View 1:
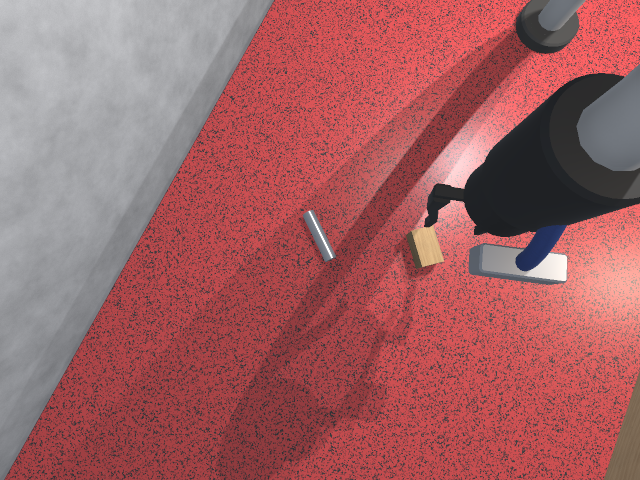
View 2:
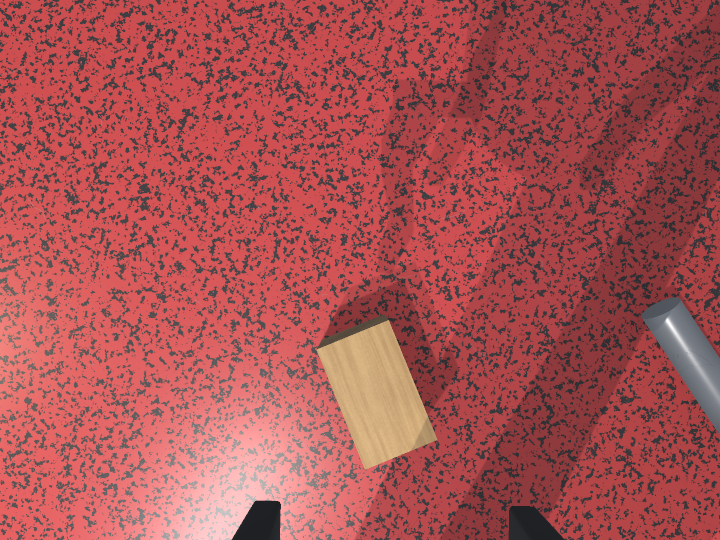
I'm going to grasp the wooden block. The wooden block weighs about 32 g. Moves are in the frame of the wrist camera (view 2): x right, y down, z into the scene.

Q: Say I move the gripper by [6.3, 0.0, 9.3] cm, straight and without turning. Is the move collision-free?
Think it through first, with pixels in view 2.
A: Path of the gripper's tip: [394, 527] to [537, 411]
Height above the table: 12.7 cm to 3.4 cm
Nothing is in the way.
Answer: Yes
